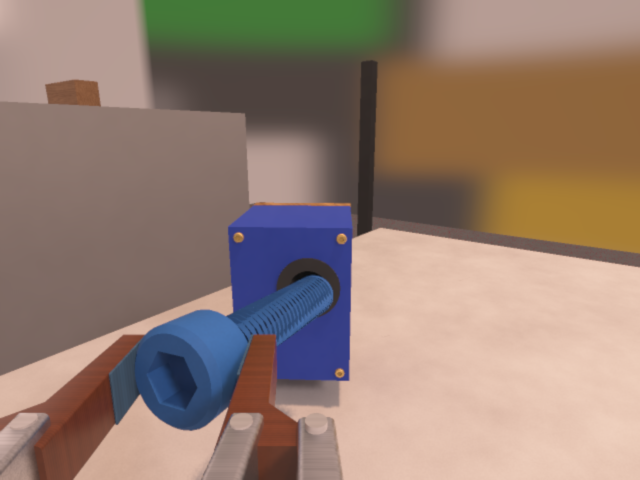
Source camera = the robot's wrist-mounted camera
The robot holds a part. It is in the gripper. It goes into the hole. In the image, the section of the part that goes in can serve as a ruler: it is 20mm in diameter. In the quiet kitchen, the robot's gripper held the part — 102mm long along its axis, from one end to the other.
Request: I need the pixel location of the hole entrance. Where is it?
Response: (308, 289)
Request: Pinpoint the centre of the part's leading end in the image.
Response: (315, 293)
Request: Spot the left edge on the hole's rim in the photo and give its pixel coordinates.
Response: (289, 285)
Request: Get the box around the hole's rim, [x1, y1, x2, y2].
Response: [289, 271, 327, 306]
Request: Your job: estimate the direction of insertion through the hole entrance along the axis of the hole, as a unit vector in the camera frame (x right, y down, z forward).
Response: [0.05, -0.26, 0.96]
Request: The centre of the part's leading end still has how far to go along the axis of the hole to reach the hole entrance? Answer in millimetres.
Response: 7.6 mm
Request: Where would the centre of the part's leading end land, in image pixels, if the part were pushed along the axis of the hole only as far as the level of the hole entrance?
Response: (316, 288)
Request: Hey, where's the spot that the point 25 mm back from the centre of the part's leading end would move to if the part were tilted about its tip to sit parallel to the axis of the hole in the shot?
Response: (312, 315)
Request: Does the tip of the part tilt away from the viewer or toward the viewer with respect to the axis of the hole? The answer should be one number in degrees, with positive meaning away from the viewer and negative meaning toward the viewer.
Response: 4.2
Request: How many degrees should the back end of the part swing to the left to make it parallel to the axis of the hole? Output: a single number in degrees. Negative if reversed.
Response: -20.5
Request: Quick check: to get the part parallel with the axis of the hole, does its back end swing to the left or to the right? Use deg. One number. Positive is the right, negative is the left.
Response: 20.5
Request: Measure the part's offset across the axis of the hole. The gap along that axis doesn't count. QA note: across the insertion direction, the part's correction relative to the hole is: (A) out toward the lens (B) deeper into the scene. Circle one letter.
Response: B
